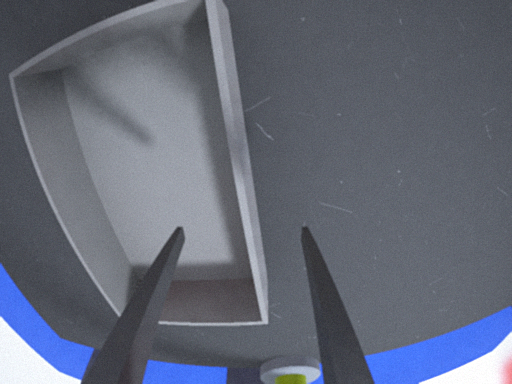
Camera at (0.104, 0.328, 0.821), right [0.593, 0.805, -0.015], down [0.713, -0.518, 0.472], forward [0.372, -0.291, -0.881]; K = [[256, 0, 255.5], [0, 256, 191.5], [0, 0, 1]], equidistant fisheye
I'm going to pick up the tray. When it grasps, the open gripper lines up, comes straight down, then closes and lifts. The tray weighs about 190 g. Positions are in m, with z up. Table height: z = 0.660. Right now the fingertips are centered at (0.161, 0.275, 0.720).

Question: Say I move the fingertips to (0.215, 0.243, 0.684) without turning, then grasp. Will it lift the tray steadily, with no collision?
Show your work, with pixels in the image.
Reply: Open fingertips: (216, 268) and (294, 268)
Their height above the table: 0.024 m
Way in: clear.
The fingers overlap it by 0.027 m from their tips.
Width at the pads: 0.004 m
Once gripped, the pads press on it head-on.
Weight: about 190 g
Center of mass: (154, 191), 0.094 m horizontally from the middle of where it's gripped
The pads can hold that.
Answer: Yes
